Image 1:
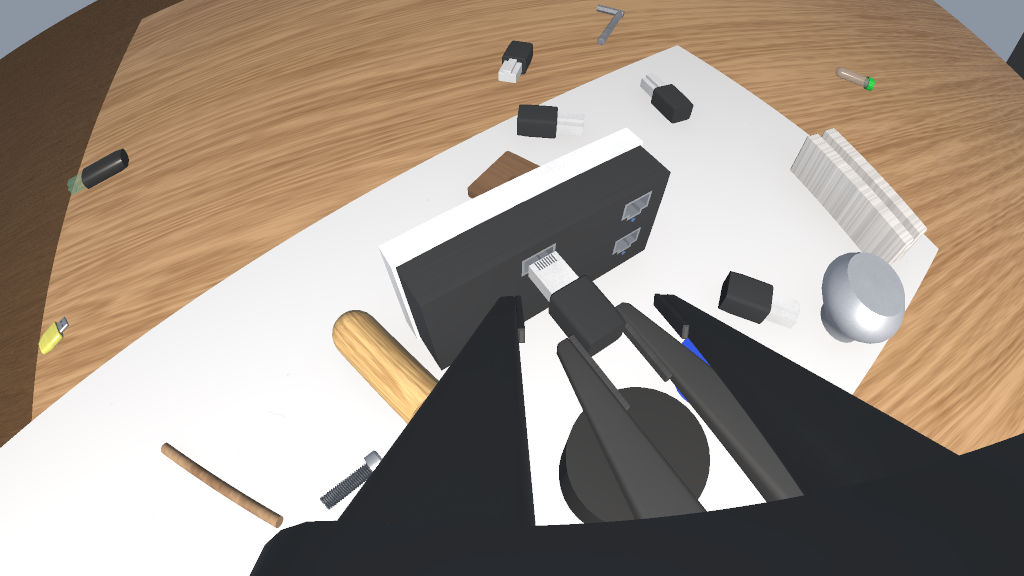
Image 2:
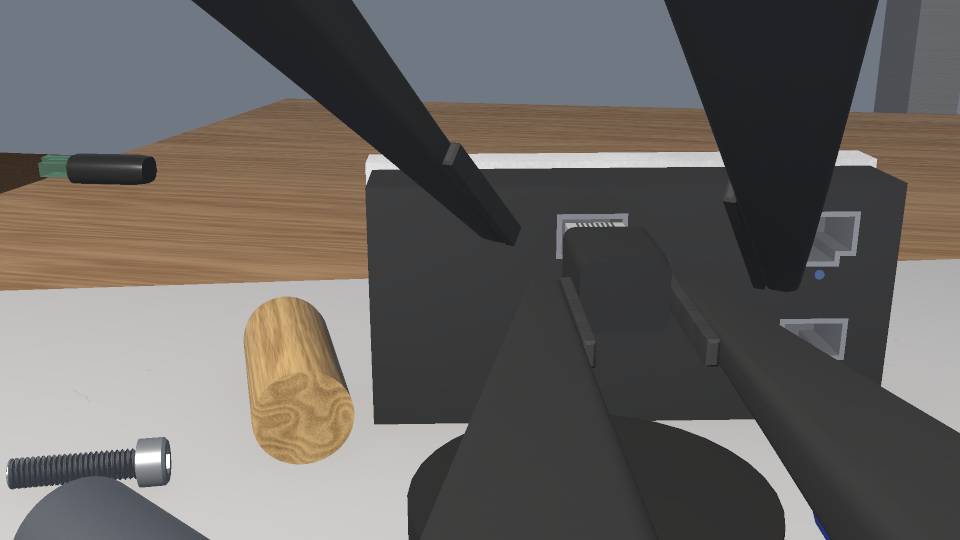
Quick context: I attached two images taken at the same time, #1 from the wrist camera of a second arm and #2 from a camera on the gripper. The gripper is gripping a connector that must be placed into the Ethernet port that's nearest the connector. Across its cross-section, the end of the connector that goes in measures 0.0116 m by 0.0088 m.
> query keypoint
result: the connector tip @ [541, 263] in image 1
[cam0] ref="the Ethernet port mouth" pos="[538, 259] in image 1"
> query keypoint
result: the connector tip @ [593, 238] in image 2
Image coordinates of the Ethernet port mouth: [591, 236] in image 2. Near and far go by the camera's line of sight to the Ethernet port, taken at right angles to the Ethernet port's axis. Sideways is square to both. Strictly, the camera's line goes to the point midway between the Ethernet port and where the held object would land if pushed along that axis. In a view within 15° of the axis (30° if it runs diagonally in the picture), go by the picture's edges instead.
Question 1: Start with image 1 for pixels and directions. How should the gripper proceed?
It's lined up and straight, so guide it straight in.

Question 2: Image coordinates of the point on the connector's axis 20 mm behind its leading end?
[575, 303]

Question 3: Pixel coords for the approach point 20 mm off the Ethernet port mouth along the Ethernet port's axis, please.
[572, 300]

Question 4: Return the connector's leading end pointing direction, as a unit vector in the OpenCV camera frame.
[-0.55, -0.71, 0.44]

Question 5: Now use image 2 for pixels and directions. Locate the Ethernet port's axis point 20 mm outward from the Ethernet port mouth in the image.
[607, 265]

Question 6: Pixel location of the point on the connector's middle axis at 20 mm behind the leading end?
[608, 267]

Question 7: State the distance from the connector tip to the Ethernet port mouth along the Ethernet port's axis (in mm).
1.8

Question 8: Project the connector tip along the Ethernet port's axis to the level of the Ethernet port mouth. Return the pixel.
[591, 235]

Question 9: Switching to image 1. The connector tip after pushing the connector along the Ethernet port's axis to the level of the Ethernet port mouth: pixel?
[538, 259]
